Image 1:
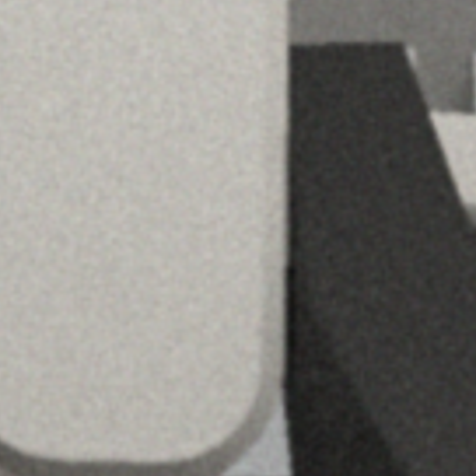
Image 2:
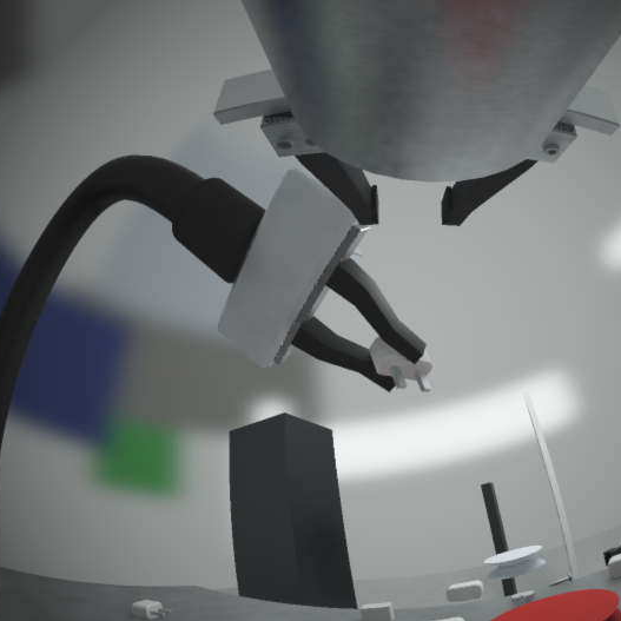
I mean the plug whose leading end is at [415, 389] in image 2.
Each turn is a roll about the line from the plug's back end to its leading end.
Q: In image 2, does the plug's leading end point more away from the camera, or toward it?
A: Toward
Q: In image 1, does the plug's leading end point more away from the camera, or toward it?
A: Away
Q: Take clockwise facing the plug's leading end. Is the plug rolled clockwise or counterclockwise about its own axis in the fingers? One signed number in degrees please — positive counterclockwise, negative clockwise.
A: 3
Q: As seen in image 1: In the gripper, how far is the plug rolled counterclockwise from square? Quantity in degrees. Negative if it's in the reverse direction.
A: -3
